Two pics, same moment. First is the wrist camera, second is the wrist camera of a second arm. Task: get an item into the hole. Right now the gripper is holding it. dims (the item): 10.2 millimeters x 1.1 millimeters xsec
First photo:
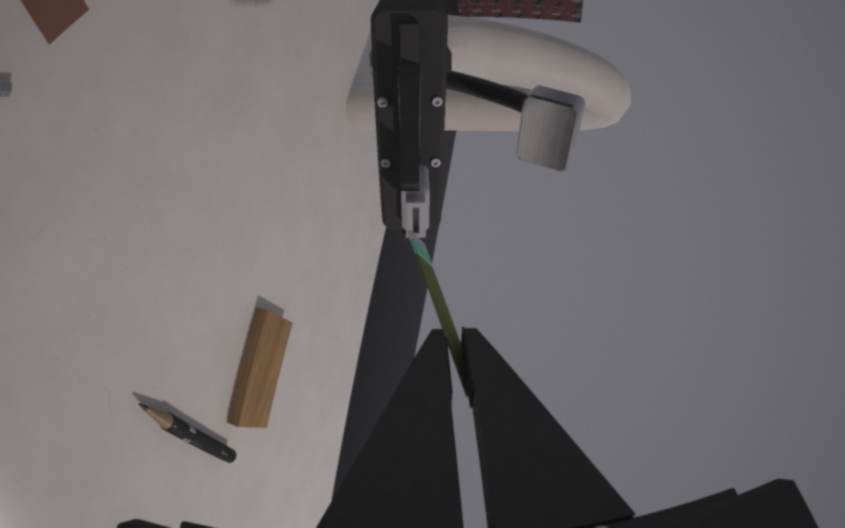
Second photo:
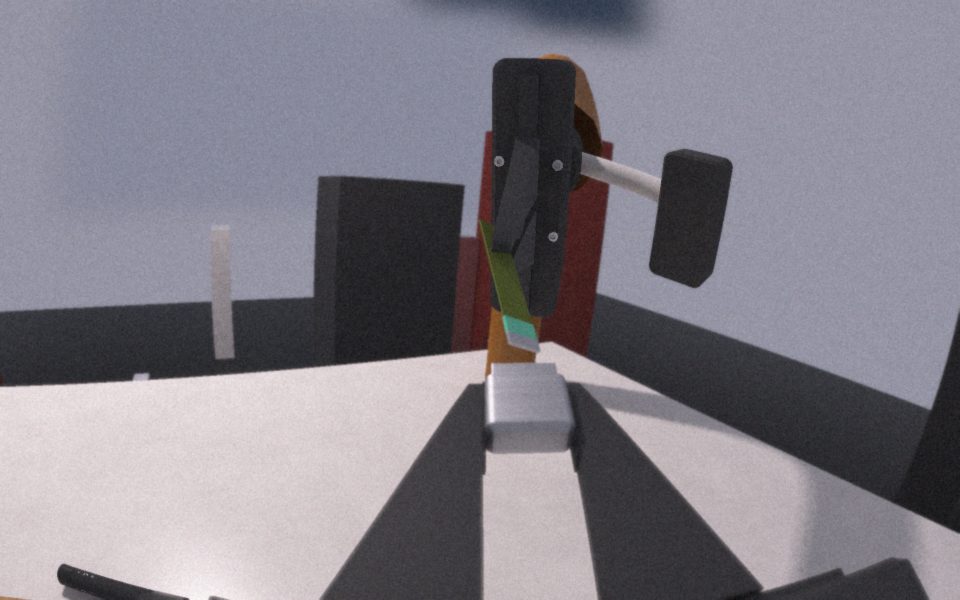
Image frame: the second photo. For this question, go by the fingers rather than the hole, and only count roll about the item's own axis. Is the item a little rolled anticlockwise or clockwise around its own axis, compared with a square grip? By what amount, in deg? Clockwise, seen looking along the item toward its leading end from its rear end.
29.8° anticlockwise
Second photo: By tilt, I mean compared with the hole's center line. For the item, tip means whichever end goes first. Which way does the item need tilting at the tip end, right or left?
Left
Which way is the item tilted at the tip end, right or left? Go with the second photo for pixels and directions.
Right
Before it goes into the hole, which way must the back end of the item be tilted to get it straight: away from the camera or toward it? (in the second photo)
The back end must be tilted 15.6° away from the camera.
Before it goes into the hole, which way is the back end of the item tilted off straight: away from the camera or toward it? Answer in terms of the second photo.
The back end is tilted 15.6° toward the camera.
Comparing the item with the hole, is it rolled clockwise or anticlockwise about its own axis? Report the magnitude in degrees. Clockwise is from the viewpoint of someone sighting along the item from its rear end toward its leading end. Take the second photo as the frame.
30.9° anticlockwise
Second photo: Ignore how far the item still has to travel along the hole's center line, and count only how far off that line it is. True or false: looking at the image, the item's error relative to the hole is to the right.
True
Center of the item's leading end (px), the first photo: (416, 237)
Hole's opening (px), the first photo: (415, 220)
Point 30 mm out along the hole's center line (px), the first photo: (416, 282)
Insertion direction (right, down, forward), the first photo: [-0.02, -0.69, 0.72]
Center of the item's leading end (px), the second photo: (525, 347)
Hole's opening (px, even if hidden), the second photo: (522, 373)
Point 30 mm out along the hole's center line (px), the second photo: (515, 311)
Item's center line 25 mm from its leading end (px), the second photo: (508, 286)
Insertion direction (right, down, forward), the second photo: [0.00, 0.50, -0.87]
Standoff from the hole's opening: 11 mm
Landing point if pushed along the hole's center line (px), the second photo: (528, 373)
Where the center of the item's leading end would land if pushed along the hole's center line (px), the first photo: (415, 217)
